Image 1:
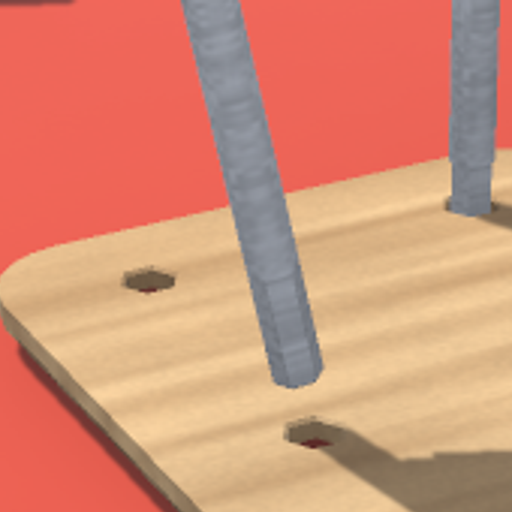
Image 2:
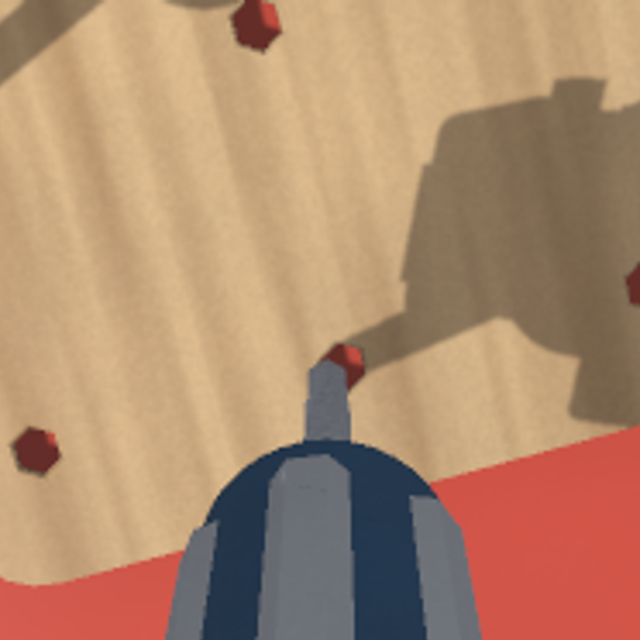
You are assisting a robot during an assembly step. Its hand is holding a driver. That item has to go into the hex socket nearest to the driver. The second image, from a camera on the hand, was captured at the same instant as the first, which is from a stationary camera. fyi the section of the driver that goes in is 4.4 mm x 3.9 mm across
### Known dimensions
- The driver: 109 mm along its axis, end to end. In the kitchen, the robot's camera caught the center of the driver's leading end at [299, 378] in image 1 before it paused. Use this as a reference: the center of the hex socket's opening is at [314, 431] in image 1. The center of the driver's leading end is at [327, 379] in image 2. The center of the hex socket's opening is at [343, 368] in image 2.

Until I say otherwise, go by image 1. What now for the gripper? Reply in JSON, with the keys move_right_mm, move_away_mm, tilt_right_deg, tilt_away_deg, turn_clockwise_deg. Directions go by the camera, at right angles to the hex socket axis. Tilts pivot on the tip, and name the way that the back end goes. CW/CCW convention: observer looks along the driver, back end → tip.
{"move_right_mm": 1.2, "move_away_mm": -1.8, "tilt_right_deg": 11, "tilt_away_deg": -2, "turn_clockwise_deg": -14}
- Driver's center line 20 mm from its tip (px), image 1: [246, 154]
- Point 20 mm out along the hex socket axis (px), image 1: [312, 209]
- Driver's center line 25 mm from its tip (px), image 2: [327, 457]
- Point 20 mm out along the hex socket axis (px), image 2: [361, 386]
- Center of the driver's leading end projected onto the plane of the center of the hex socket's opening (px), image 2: [324, 376]
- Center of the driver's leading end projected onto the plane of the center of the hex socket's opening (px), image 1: [300, 421]
